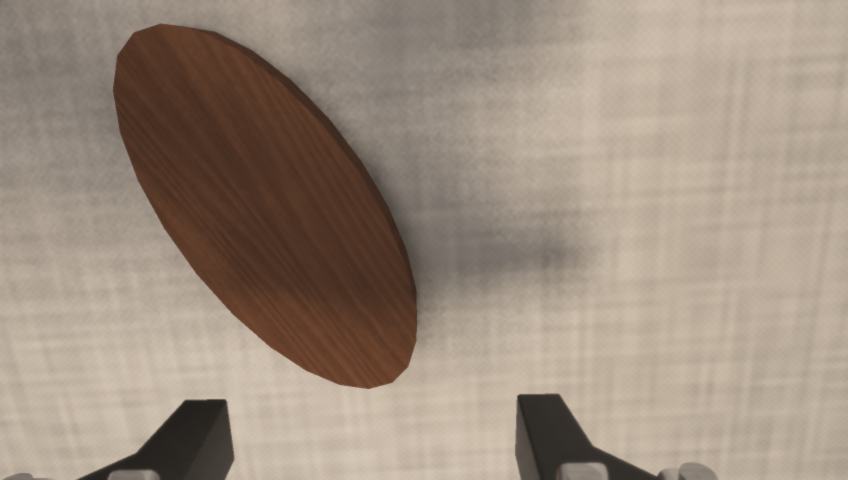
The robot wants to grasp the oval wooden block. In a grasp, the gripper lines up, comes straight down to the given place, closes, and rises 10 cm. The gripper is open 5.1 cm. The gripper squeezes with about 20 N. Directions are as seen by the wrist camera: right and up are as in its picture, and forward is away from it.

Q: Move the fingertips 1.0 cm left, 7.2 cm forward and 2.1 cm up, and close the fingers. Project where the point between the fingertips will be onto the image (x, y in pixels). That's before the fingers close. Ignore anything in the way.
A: [360, 281]

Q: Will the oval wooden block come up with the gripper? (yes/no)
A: no

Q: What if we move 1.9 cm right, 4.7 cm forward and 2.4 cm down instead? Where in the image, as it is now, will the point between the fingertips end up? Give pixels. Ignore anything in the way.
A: [460, 462]

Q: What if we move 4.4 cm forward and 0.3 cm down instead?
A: [388, 383]

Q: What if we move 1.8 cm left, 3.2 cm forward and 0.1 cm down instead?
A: [306, 391]
